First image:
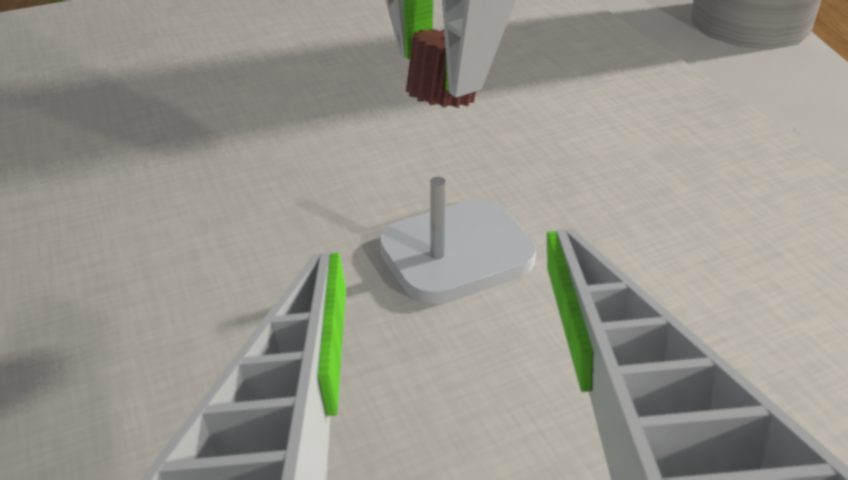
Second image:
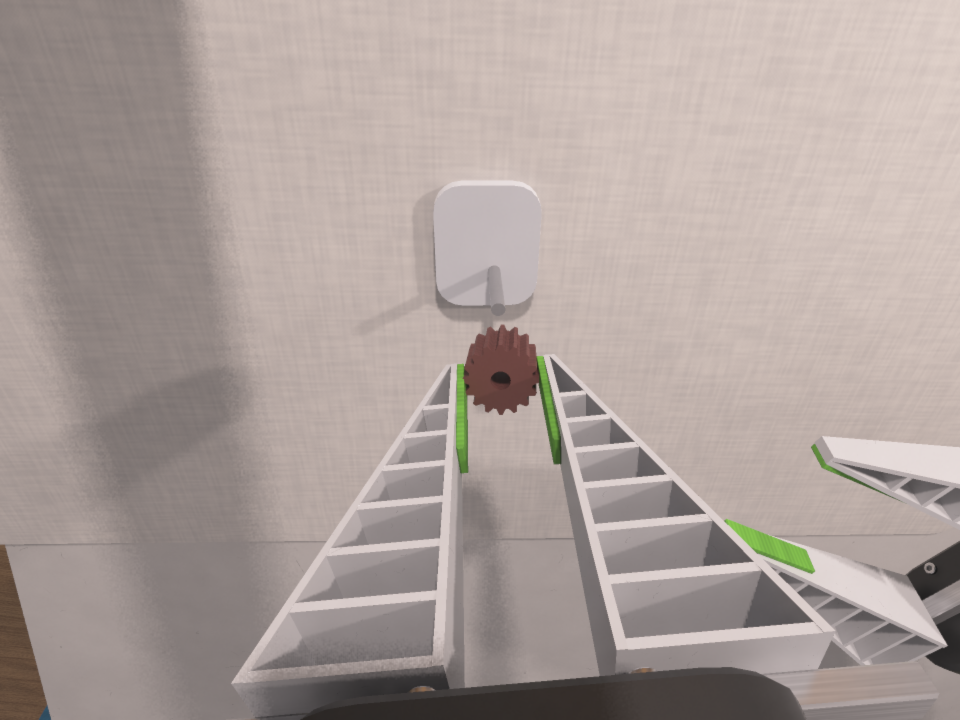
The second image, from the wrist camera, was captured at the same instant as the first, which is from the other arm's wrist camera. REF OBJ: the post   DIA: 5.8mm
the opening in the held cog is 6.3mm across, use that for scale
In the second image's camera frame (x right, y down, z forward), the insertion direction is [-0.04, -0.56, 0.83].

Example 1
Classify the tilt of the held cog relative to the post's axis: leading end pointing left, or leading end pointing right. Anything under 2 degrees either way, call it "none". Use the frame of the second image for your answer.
right

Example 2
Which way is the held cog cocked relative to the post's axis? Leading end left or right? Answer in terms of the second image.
right

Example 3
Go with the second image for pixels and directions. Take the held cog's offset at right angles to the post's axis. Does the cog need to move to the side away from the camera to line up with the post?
Yes

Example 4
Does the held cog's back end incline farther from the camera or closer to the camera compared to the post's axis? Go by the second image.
closer

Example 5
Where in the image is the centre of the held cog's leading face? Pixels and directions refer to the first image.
x=440, y=94

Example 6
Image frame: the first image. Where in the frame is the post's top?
x=437, y=181

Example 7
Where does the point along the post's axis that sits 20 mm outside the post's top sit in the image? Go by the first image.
x=438, y=135

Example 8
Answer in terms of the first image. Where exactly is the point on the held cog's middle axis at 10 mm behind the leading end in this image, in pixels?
x=444, y=66

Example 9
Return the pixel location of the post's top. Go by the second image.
x=498, y=309

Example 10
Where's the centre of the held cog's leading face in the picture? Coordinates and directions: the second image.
x=502, y=357

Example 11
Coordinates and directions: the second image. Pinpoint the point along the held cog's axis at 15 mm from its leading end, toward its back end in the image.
x=501, y=375

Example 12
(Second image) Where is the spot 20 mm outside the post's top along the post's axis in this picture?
x=501, y=335

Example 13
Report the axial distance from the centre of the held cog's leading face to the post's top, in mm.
35.7 mm

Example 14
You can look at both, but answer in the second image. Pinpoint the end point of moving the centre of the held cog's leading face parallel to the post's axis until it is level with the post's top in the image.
x=497, y=307

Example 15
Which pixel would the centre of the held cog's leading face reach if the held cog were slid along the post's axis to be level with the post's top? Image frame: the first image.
x=439, y=180

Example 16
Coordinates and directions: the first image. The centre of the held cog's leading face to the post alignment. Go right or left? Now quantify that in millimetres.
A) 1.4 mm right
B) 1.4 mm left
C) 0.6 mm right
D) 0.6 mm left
D

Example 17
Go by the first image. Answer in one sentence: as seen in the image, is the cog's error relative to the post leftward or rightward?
Its error is rightward.

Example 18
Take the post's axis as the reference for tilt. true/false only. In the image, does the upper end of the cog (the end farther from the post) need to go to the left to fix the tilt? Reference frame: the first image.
true
